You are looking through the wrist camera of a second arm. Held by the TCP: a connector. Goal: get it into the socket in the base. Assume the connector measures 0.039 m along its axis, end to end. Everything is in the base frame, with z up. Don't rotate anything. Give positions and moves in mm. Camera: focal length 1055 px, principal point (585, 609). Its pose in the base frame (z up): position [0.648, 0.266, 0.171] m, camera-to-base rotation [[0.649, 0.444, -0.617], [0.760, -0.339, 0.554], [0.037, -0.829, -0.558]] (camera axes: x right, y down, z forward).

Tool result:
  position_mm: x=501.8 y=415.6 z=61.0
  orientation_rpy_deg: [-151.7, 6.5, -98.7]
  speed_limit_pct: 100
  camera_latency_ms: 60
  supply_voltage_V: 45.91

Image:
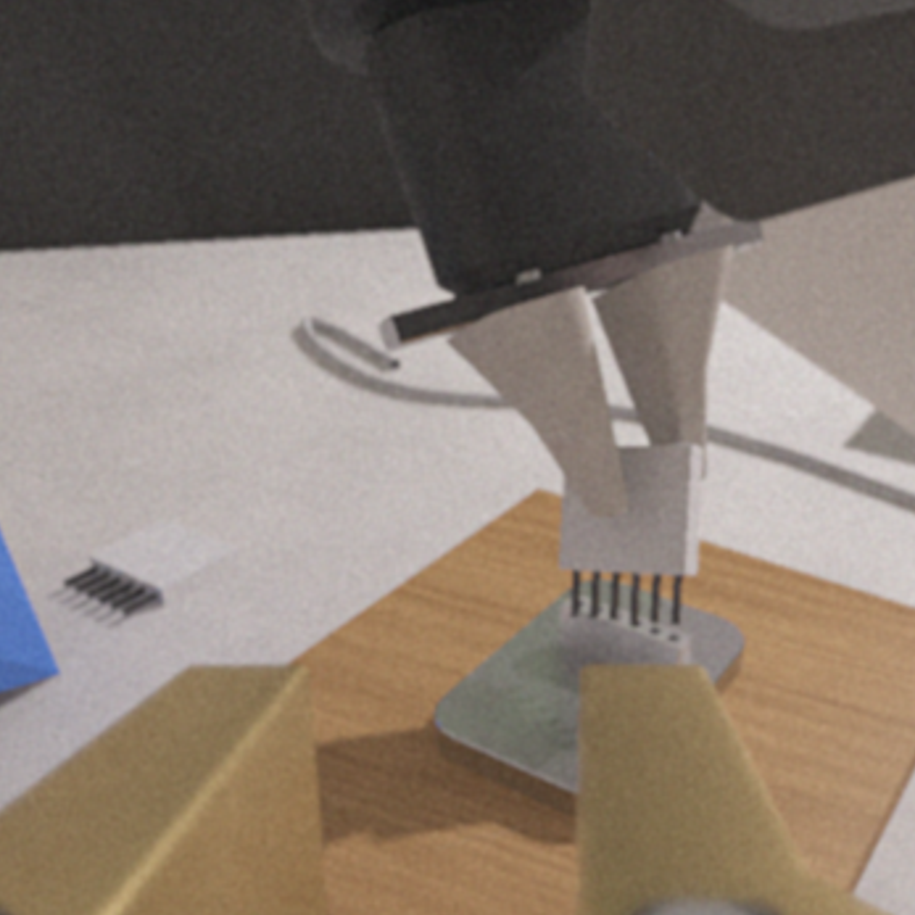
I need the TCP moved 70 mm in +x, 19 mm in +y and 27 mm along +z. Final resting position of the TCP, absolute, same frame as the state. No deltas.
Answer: x=571.8 y=434.6 z=88.0

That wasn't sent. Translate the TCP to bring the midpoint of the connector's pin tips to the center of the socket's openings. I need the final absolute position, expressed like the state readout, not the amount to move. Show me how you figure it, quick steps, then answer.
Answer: Now at x=501.8 y=415.6 z=61.0
Move by x=-4.8 y=5.1 z=-4.4
x: 501.8 - 4.8 = 497.0
y: 415.6 + 5.1 = 420.7
z: 61.0 - 4.4 = 56.6
Answer: x=497.0 y=420.7 z=56.6
